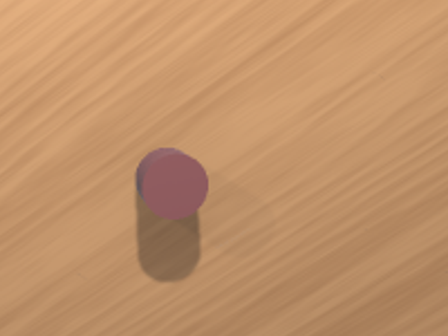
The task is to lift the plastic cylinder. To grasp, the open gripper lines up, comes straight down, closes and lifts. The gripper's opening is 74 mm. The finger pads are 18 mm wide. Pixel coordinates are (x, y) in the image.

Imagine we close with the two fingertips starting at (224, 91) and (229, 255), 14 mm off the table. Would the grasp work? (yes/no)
no
